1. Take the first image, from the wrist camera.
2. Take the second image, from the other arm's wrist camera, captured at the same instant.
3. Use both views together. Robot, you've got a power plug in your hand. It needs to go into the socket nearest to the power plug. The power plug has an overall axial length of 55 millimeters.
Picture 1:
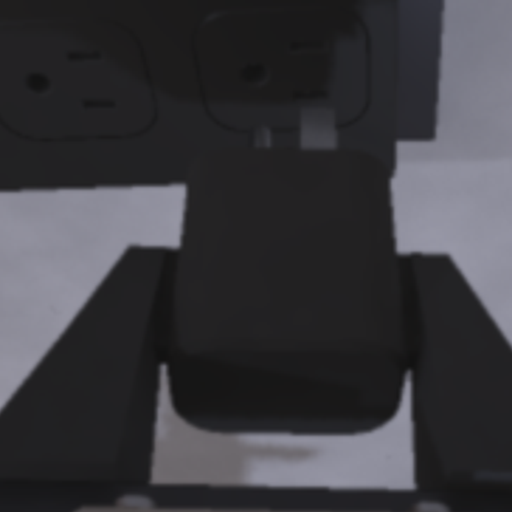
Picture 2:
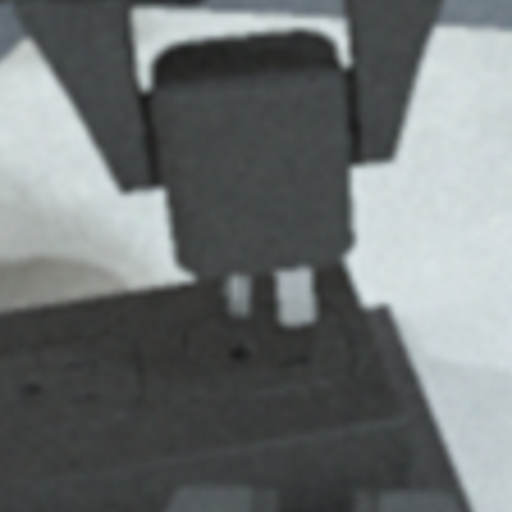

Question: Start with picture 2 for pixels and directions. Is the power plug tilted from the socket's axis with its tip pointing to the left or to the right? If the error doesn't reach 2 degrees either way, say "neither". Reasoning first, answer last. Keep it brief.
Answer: Tip at (270, 308)
50 mm back along its center line: (247, 85)
If it were straight, that would be at (244, 85)
The difference has a component of 2.2 px to the right
At about 5.39 px/mm, that's 2.2 / 5.39 = 0.4 mm
Its rear end leans asin(0.4 / 50) = 0° that way
Answer: neither
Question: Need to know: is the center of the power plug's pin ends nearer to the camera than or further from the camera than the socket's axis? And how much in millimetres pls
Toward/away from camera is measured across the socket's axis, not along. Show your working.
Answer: Picture 2: tip at (270, 308), socket at (268, 347)
Picture 1: tip at (289, 133), socket at (283, 73)
Let g be the gap along the axis, d the offset away from picture 2's camera, and s the offset to the right in picture 2
s ≈ 1.4 mm
In picture 2 it looks 8.0 mm out along the axis: 0.83 g + 0.56 d = 8.0
In picture 1 it looks 11.3 mm out along the axis: 0.65 g - 0.76 d - 0.01 s = 11.3
Solving: g = 12.5 mm, d = -4.2 mm
Answer: 4.2 mm nearer
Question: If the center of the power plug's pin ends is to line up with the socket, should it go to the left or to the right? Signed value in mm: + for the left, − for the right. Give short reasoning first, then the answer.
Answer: Tip at (270, 308), socket at (268, 347)
Gap along the axis ≈ 12.5 mm
Pushed straight in, it lands at (276, 358)
Its miss has a component of 7.0 px to the right
Scale that way ≈ 4.85 px/mm
Offset = 7.0 / 4.85 = 1.4 mm
Answer: 1.4
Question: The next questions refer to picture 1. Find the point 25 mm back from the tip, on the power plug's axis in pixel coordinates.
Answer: (288, 236)
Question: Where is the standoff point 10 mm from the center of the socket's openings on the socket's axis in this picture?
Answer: (282, 108)
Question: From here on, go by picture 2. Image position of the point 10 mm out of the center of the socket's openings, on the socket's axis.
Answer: (263, 308)
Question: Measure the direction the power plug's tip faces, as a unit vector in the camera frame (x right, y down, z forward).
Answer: [0.07, 0.82, 0.57]
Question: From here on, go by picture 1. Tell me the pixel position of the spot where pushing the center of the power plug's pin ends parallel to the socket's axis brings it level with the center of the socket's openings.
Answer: (290, 89)
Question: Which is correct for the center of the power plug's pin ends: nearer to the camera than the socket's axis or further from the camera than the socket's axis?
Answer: further
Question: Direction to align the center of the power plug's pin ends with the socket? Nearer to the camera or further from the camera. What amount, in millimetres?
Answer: 4.2 mm nearer
